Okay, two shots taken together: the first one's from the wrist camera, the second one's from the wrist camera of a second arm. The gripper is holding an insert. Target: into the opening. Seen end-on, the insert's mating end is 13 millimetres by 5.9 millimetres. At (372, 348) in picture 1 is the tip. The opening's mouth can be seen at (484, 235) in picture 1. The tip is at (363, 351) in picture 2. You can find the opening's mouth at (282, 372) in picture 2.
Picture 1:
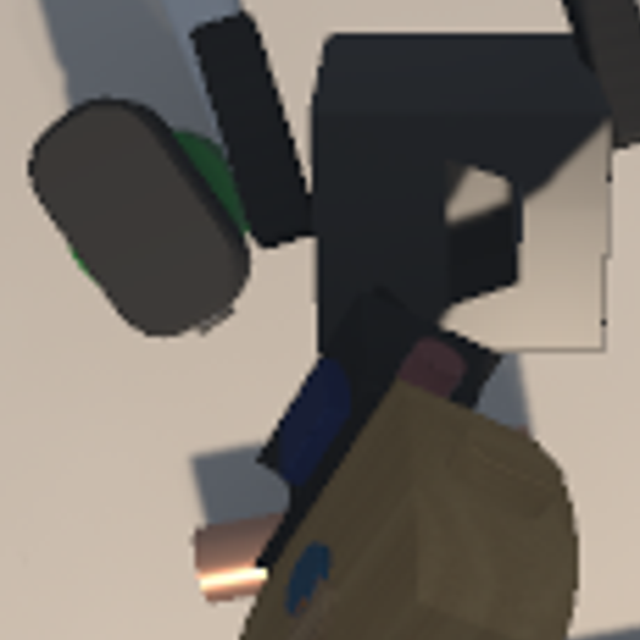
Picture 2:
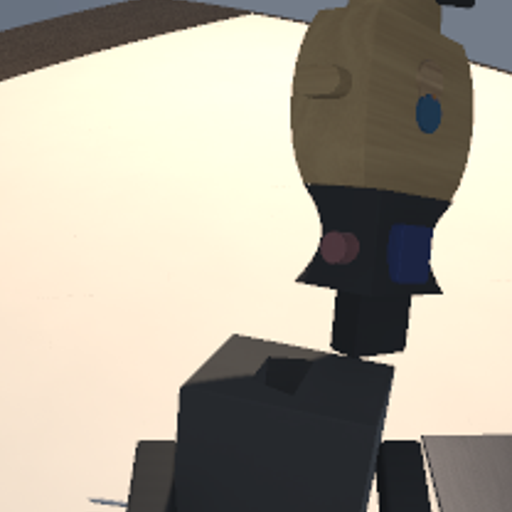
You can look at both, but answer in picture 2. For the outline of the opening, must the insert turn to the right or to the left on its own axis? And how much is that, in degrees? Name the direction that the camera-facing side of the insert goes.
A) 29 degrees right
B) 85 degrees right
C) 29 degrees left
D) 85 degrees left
A
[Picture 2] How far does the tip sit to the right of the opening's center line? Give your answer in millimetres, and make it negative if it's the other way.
10.9
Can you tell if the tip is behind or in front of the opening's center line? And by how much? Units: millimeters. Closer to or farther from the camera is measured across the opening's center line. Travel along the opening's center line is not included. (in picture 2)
8.5 mm behind
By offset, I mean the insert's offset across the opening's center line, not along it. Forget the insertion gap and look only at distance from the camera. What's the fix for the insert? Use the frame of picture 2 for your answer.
Move it toward the camera.
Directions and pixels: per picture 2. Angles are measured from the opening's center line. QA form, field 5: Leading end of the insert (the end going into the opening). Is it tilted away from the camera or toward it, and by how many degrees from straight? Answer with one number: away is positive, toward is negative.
-10°
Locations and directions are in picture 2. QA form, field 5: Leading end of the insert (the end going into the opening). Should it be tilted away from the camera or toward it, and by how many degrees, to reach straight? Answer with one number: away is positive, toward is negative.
10°
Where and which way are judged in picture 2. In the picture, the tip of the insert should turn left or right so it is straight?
left
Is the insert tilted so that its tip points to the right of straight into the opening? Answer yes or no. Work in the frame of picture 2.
yes
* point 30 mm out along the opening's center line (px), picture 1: (502, 379)
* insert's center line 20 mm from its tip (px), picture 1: (383, 488)
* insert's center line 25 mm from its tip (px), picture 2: (382, 177)
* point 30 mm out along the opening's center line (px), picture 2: (309, 148)
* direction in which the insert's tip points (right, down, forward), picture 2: [-0.09, 0.97, 0.21]
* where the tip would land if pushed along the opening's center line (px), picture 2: (362, 361)
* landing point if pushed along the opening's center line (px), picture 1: (372, 341)
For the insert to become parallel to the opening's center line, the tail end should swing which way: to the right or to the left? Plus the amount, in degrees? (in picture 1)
3 degrees left
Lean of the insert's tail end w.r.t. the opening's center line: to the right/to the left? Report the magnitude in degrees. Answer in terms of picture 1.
3 degrees right
